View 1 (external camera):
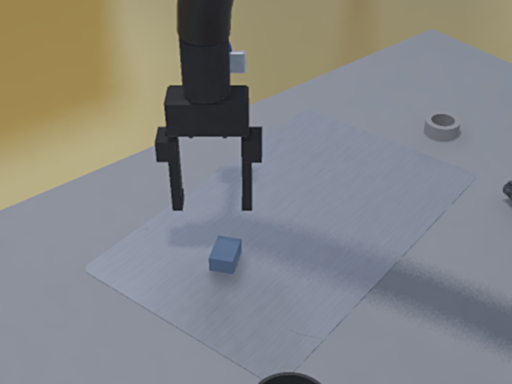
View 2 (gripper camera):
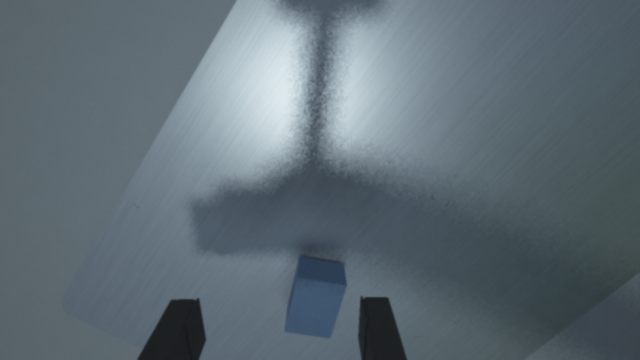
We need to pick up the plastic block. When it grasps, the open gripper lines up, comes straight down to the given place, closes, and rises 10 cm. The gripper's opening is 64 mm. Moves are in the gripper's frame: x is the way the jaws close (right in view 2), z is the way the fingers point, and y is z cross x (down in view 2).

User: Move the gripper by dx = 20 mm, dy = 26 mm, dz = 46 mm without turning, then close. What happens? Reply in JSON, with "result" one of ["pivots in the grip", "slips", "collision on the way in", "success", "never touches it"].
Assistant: {"result": "success"}

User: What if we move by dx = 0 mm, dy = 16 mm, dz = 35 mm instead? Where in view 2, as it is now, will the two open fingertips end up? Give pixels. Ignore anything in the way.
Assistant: [227, 291] and [349, 290]

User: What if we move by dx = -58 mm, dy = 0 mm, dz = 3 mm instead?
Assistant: [66, 315] and [221, 313]
